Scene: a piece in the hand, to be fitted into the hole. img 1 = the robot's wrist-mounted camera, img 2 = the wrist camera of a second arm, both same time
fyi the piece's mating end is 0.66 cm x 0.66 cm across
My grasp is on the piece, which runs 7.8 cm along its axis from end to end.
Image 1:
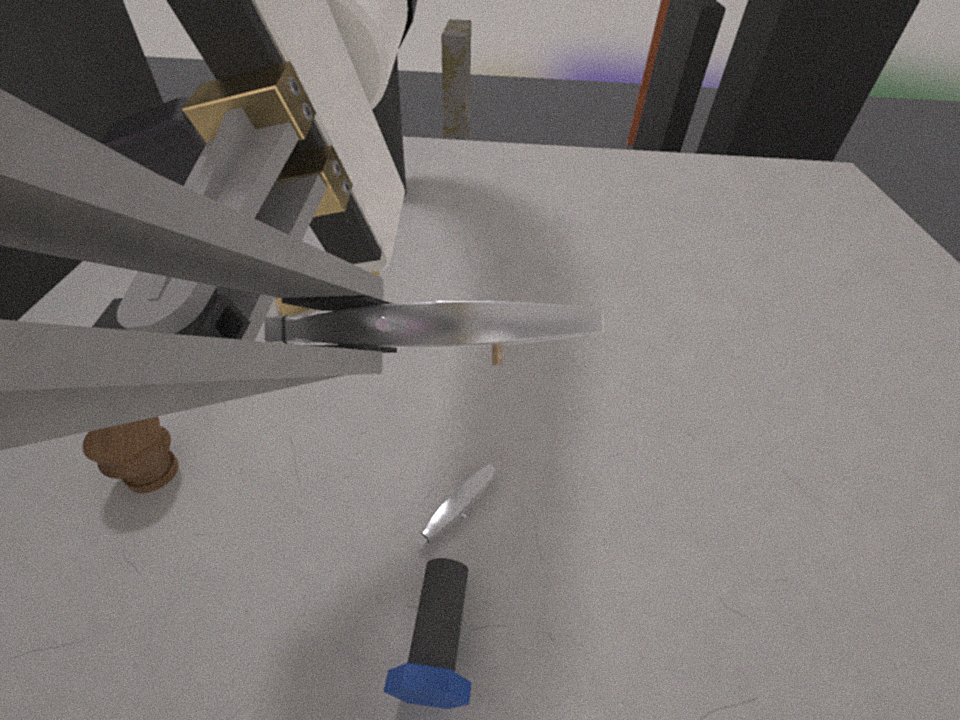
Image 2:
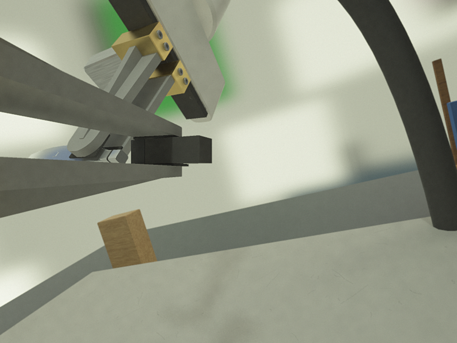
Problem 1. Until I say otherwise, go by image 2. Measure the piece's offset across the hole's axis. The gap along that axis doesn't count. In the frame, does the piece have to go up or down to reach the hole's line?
It has to go up in the frame.
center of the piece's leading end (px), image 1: [273, 330]
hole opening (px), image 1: [230, 325]
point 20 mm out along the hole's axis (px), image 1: [298, 324]
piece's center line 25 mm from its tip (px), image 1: [364, 327]
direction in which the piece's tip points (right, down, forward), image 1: [-0.96, 0.01, 0.28]
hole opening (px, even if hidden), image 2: [139, 152]
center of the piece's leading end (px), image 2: [122, 157]
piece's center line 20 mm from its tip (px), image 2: [94, 158]
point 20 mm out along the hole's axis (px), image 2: [110, 154]
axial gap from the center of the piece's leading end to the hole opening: 11.5 mm
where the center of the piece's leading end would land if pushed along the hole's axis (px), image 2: [139, 157]
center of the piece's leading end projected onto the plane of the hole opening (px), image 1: [235, 331]
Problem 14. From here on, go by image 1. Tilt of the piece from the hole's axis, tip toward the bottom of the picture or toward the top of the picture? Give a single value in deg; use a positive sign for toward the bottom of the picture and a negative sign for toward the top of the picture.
1
